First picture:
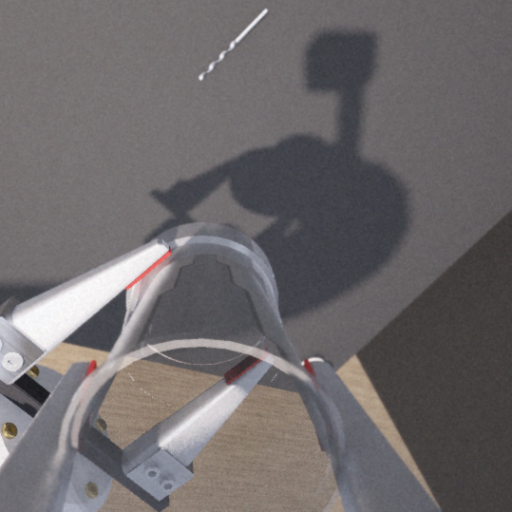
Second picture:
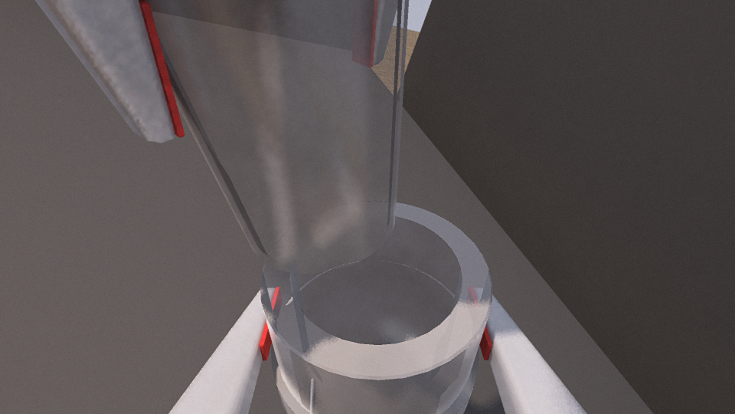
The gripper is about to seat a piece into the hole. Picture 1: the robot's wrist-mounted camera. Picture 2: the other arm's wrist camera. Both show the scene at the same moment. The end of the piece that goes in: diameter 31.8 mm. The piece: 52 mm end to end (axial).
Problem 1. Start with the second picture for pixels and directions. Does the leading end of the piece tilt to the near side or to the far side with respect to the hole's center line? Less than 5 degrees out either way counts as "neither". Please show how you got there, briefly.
Leading end at (323, 221)
30 mm back along its center line: (295, 84)
If it were straight, that would be at (310, 87)
The difference has a component of 3.6 px to the far side
At about 2.16 px/mm, that's 3.6 / 2.16 = 1.7 mm
Its rear end leans asin(1.7 / 30) = 3° that way, so its leading end points to the near side
=> neither
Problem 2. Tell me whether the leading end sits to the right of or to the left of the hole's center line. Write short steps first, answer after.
Leading end at (323, 221), hole at (375, 268)
Gap along the axis ≈ 3.8 mm
Pushed straight in, it lands at (324, 234)
Its miss has a component of 50.0 px left
Scale that way ≈ 4.66 px/mm
Offset = 50.0 / 4.66 = 10.7 mm
=> Left
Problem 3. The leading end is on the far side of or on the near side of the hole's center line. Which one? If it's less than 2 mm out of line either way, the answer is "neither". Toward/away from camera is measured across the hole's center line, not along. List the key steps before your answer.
The second picture: leading end at (323, 221), hole at (375, 268)
The first picture: leading end at (205, 311), hole at (202, 350)
Let g be the gap along the axis, d the offset away from the second picture's camera, and s the offset to the right in the second picture
s ≈ -10.7 mm
In the second picture it looks 9.9 mm out along the axis: 0.68 g + 0.73 d + 0.07 s = 9.9
In the first picture it looks -9.8 mm out along the axis: 0.62 g - 0.54 d + 0.58 s = -9.8
Solving: g = 3.8 mm, d = 11.0 mm
=> Far side
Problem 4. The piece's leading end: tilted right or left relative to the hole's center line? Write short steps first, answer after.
Leading end at (323, 221)
30 mm back along its center line: (295, 84)
If it were straight, that would be at (310, 87)
The difference has a component of 16.0 px left
At about 5.84 px/mm, that's 16.0 / 5.84 = 2.7 mm
Its rear end leans asin(2.7 / 30) = 5° that way, so its leading end points right
=> Right
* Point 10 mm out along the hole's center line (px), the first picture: (202, 374)
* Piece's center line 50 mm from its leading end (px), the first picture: (201, 457)
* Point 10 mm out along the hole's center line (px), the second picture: (376, 231)
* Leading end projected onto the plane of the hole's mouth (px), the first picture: (204, 303)
